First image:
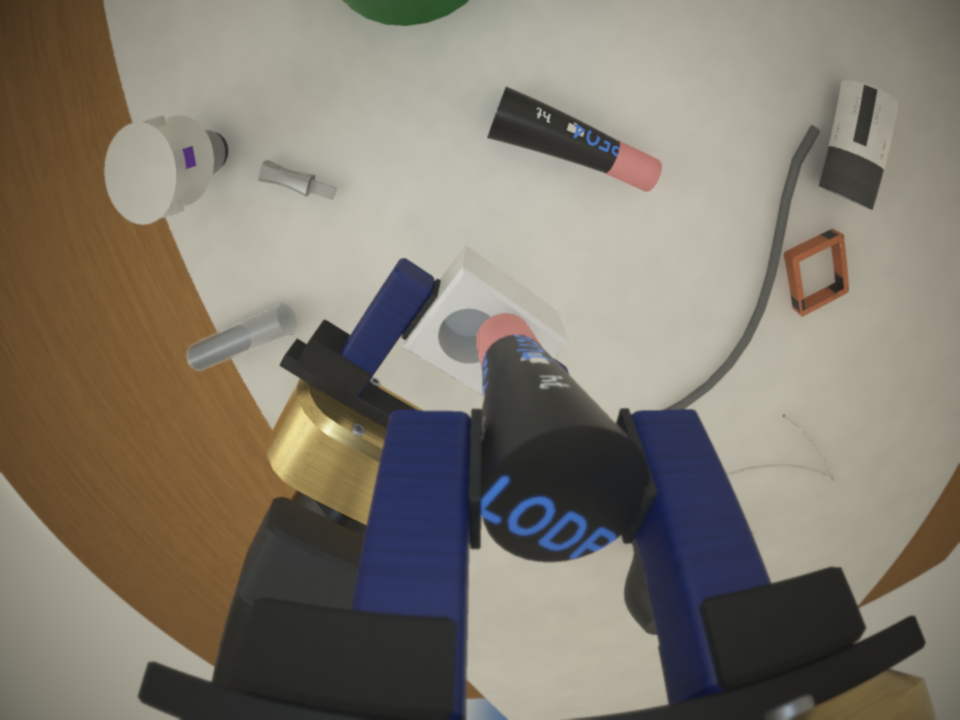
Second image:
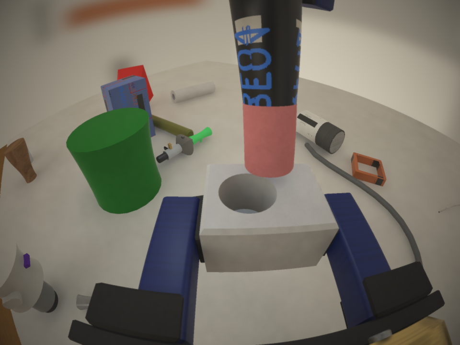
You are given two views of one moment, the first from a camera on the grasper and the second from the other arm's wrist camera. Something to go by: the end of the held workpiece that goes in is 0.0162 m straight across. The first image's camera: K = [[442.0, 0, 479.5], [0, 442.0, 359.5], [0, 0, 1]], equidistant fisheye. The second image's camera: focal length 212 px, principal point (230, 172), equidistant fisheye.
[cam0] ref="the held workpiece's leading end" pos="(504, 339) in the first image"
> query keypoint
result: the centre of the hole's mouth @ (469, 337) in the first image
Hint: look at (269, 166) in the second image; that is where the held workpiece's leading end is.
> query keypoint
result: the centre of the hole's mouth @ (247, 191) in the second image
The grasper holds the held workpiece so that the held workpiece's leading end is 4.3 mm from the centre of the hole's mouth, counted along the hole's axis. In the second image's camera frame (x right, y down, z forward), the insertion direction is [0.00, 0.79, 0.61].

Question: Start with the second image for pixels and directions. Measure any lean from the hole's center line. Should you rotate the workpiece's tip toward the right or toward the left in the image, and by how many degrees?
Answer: Toward the left, 5°

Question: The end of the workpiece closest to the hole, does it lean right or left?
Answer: It leans right.

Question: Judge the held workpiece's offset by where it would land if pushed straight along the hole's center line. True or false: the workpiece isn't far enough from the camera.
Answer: False

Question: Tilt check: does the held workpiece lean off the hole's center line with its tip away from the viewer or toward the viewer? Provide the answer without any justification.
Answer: Toward

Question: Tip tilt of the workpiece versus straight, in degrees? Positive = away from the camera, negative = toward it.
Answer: -10°

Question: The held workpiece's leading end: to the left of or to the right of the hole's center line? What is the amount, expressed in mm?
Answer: Right, 6.0 mm
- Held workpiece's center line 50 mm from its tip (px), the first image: (537, 422)
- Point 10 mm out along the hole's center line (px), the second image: (249, 165)
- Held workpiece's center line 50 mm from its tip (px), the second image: (266, 8)
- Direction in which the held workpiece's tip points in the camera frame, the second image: [0.05, 0.89, 0.45]
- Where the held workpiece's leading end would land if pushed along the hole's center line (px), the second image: (267, 176)
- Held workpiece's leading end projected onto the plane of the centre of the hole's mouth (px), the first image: (503, 332)

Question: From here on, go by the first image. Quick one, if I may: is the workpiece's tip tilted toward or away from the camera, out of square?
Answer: Away

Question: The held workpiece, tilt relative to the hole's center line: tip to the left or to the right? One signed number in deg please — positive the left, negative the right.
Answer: +4
